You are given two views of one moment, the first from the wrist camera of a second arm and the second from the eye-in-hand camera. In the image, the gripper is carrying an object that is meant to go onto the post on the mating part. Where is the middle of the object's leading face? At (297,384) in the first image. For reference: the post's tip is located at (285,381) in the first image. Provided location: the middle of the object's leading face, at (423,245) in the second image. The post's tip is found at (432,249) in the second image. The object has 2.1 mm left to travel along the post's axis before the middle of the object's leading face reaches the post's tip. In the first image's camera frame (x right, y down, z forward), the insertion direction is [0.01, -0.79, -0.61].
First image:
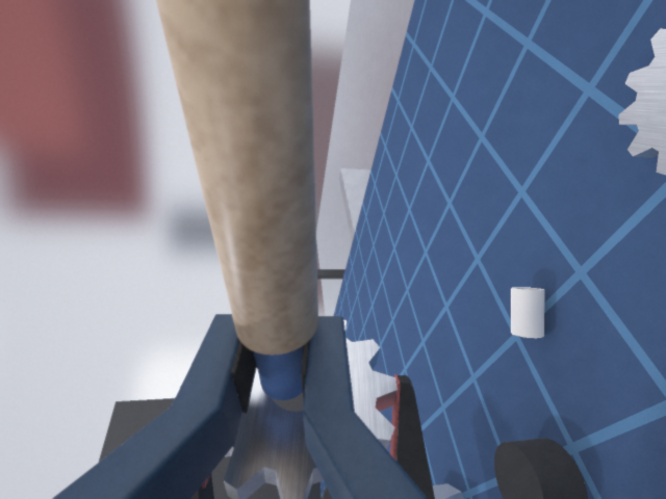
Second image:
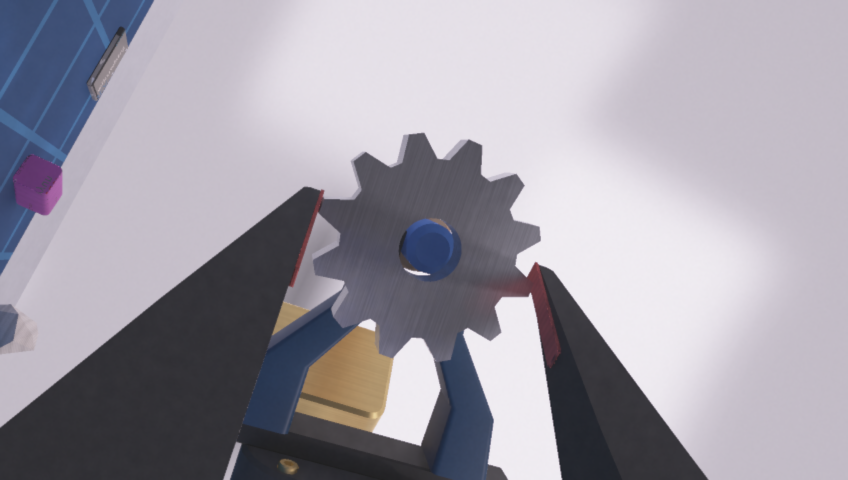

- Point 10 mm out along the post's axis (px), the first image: (288,402)
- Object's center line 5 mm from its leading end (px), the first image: (297,395)
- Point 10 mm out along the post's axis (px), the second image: (439,254)
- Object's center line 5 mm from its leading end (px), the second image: (427,248)
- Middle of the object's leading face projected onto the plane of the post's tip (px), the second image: (422,244)
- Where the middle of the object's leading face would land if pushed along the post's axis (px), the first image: (296,380)
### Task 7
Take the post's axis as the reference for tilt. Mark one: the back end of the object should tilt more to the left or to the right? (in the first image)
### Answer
right
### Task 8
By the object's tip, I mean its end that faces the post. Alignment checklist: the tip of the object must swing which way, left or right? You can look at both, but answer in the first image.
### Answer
left
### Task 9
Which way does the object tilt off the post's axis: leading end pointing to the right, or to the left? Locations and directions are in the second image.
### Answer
Left
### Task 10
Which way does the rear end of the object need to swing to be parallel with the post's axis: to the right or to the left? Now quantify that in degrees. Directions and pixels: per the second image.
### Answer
Left, 2.7°
